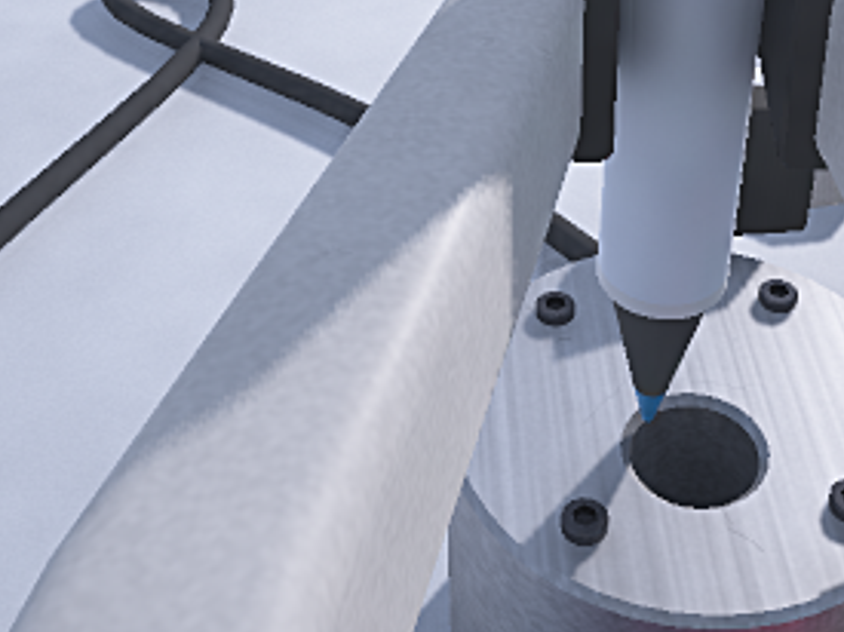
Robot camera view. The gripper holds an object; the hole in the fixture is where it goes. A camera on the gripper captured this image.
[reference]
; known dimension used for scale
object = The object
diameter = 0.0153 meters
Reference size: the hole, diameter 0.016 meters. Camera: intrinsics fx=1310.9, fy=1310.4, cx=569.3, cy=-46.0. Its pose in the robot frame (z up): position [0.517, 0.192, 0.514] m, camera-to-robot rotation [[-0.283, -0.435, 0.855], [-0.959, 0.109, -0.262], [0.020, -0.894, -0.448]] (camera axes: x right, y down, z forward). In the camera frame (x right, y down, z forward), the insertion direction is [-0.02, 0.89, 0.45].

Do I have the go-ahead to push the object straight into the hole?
No. Swing the object's top 2° further from the camera, pivoting on its bottom. Shift the object 6.1 mm to the right and 4.1 mm nearer to the camera. Then push it straight in.
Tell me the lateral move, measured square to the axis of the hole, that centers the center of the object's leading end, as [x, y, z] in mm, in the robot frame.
[-6.2, -4.0, 0.0]
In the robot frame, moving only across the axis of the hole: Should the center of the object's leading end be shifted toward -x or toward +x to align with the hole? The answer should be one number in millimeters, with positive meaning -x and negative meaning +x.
6.2
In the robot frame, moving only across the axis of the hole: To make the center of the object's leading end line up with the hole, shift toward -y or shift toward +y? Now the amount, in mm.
-y, 4.0 mm
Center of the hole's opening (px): (694, 448)
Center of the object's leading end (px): (647, 416)
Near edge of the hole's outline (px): (692, 501)
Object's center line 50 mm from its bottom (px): (680, 89)
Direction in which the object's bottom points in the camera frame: [-0.04, 0.87, 0.48]
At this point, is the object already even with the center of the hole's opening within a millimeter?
Yes
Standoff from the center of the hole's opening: 0.2 mm
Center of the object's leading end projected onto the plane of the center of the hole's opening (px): (647, 417)
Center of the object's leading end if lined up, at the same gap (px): (694, 447)
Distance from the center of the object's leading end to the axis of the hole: 7.4 mm
